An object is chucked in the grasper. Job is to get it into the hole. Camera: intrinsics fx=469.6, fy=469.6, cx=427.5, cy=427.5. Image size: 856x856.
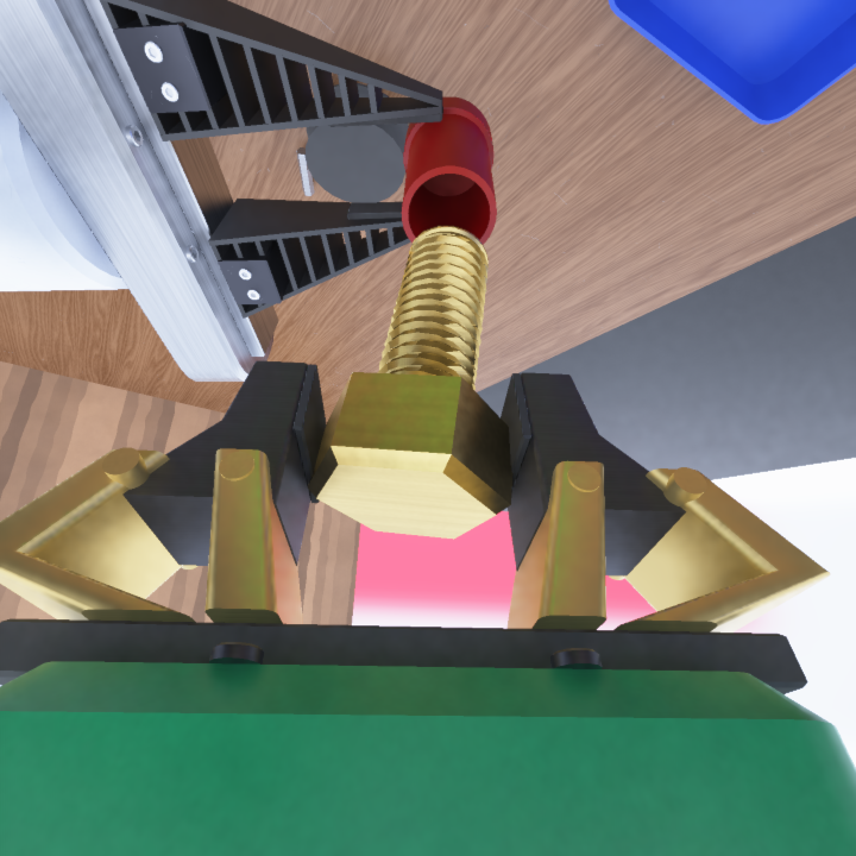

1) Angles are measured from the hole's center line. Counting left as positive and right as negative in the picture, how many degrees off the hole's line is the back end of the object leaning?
7.1°

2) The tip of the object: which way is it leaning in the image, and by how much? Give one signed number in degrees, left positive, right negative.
-7.1°
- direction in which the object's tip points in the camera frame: [0.14, -0.84, 0.53]

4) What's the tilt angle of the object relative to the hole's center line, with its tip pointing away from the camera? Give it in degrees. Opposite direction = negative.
-6.5

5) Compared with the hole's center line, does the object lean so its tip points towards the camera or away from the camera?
towards
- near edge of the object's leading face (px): [447, 226]
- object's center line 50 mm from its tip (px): [416, 433]

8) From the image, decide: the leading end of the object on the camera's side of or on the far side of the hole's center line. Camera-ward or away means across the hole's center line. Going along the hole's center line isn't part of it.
far side

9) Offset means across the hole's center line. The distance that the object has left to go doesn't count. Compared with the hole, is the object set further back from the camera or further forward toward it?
Further back
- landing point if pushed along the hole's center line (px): [448, 230]
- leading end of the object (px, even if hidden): [448, 260]
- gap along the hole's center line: 14 mm
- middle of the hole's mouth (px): [449, 216]
